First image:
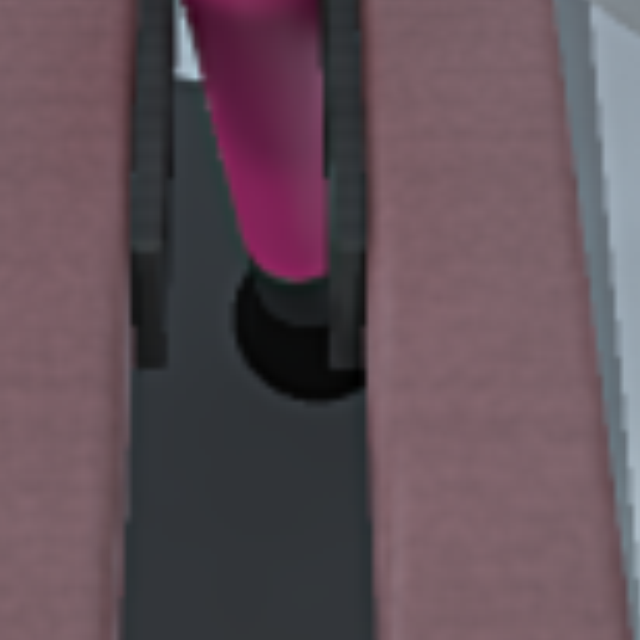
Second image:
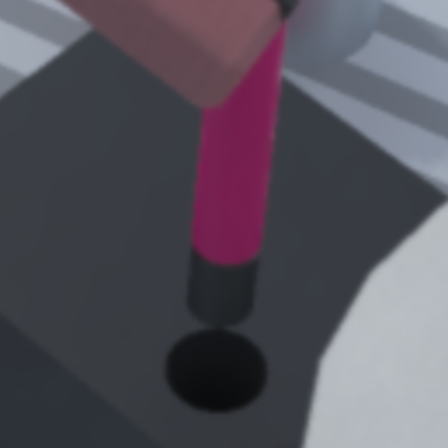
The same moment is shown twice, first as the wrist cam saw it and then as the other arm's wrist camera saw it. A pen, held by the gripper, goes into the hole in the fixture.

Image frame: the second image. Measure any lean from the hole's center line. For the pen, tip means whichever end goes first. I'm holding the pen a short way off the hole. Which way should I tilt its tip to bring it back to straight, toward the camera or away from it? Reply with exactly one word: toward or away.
away

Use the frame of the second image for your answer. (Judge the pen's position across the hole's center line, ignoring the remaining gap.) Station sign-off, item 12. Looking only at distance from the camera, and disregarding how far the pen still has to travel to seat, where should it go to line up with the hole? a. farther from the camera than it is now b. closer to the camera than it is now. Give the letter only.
b

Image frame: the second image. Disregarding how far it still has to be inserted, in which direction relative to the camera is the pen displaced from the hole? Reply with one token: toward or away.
away

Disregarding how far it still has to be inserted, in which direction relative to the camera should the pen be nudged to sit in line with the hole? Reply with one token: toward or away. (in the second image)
toward
